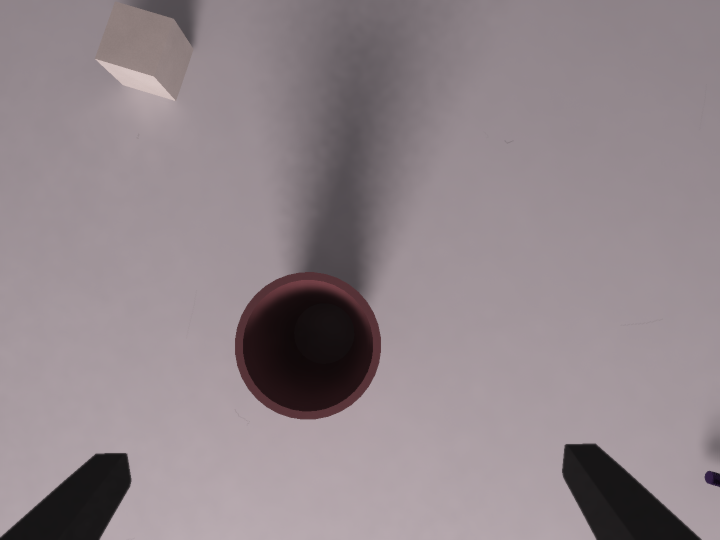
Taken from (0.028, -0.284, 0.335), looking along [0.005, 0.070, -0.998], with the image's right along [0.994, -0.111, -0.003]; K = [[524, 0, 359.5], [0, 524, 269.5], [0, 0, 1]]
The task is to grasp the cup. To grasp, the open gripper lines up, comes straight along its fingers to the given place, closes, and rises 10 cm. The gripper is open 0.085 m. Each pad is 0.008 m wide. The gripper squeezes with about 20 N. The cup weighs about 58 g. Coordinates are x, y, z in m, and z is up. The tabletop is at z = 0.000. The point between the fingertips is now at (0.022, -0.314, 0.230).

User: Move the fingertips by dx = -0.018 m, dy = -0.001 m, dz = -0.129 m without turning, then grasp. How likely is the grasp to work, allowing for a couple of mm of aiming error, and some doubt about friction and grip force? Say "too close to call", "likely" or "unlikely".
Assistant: too close to call

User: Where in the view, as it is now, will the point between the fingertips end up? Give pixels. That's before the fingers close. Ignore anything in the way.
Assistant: (314, 382)

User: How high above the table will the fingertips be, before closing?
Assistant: 0.101 m
